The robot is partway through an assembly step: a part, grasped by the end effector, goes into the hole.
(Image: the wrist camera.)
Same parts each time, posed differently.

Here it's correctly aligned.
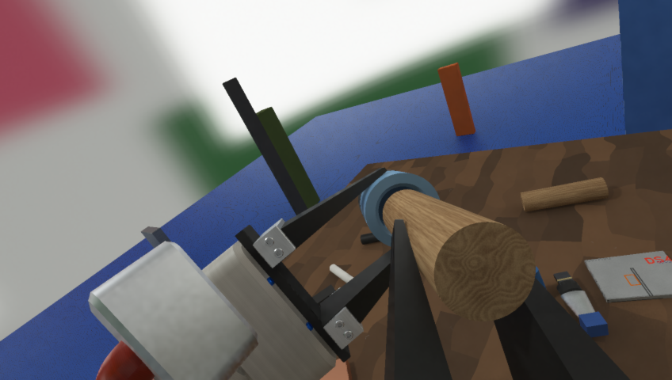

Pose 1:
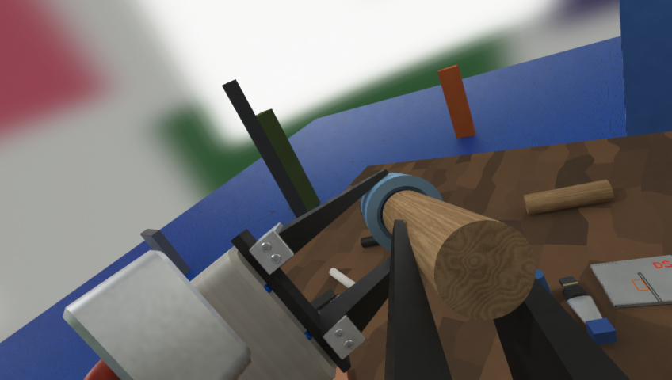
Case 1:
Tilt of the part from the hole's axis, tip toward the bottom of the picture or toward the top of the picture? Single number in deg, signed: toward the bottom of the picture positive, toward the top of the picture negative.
0
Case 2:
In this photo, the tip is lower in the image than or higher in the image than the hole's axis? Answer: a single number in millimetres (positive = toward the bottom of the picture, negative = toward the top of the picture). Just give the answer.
-1
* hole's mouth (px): (406, 215)
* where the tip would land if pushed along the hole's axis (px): (406, 214)
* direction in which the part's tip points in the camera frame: [-0.02, -0.08, 1.00]
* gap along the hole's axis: 2 mm

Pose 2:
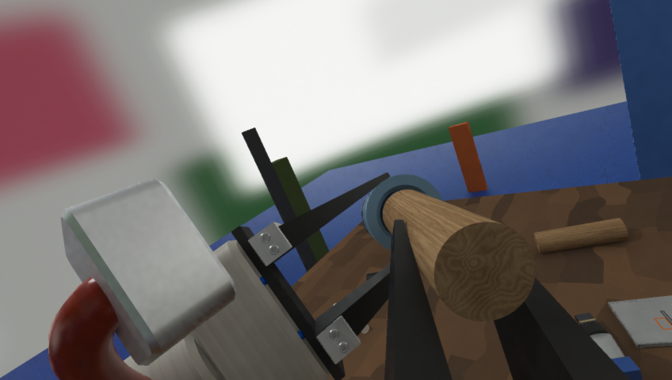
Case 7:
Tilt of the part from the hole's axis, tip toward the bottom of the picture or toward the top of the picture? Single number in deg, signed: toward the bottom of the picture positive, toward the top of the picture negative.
-10
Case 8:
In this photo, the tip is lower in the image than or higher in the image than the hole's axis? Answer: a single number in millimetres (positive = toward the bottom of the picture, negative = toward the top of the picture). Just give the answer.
0
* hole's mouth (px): (405, 213)
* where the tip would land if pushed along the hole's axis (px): (406, 213)
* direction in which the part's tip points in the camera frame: [-0.02, -0.09, 1.00]
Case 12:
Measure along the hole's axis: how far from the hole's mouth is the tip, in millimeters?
Hard to tell from nearly end-on: about 0 to 6 mm. A side view would help.

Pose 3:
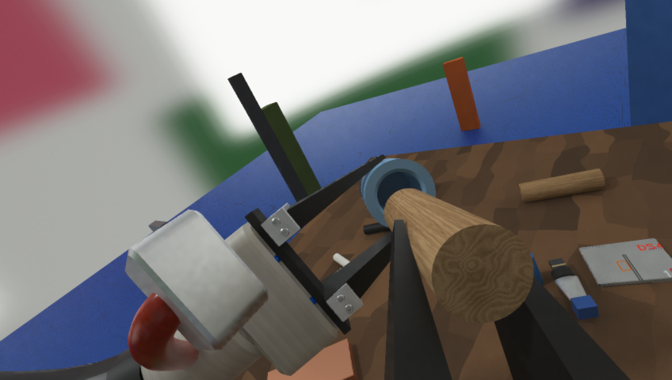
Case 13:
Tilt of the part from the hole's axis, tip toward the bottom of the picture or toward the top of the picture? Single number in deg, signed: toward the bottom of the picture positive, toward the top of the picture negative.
0
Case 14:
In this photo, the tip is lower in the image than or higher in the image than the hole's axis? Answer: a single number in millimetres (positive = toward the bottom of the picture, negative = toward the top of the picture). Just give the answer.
7
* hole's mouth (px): (400, 194)
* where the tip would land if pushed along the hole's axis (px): (400, 205)
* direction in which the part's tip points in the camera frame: [0.00, -0.10, 0.99]
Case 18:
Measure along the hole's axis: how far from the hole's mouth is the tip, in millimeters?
Hard to tell from nearly end-on: about 6 to 27 mm. A side view would help.
